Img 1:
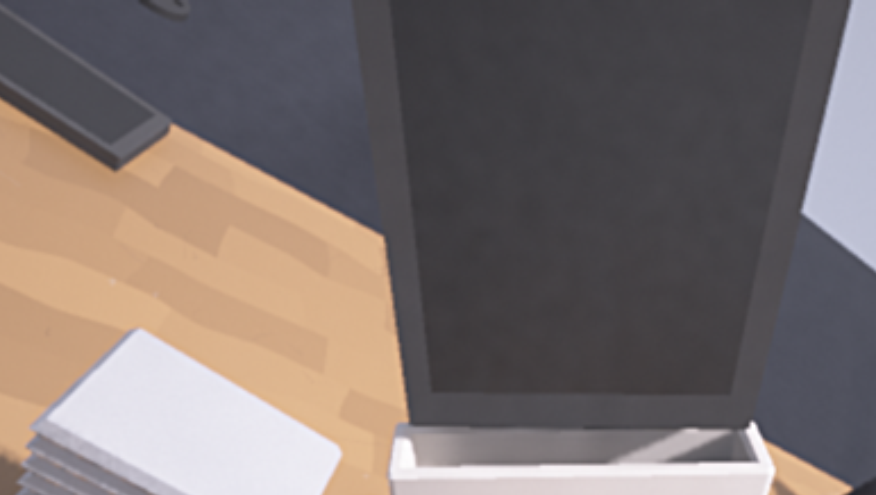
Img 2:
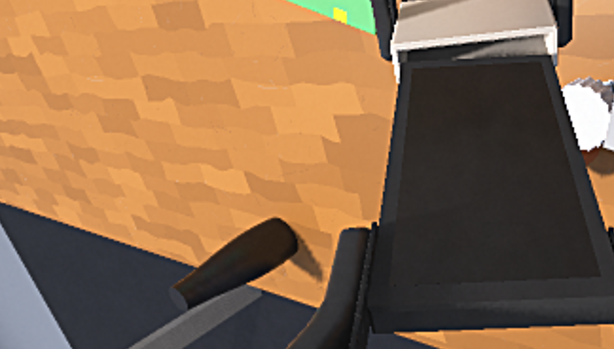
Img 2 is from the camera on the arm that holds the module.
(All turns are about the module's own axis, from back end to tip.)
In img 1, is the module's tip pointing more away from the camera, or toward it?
away

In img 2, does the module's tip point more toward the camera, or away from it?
away

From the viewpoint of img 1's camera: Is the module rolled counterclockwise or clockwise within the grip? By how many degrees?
counterclockwise, 4°
